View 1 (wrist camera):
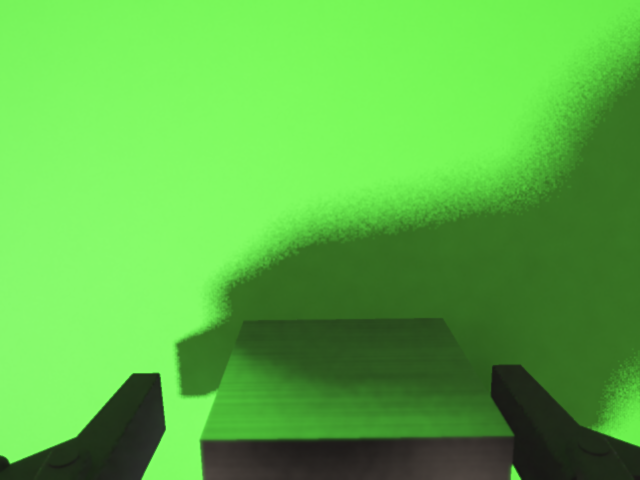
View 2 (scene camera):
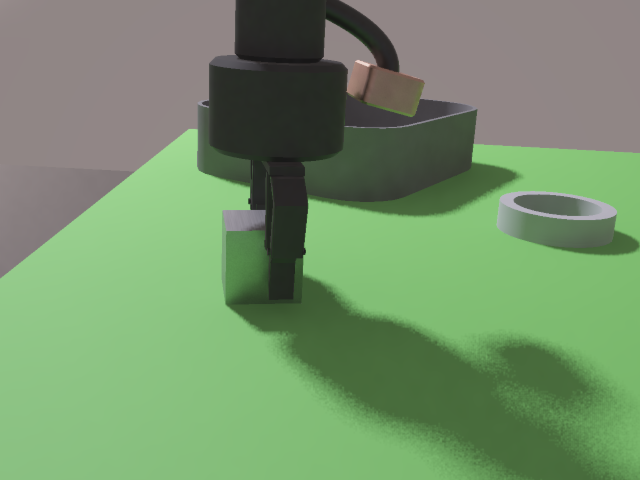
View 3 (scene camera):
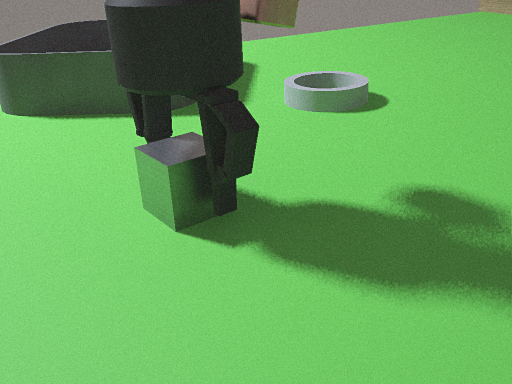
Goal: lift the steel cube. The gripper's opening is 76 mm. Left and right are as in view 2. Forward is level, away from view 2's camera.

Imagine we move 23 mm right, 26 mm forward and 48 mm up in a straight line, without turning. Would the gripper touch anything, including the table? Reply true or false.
true
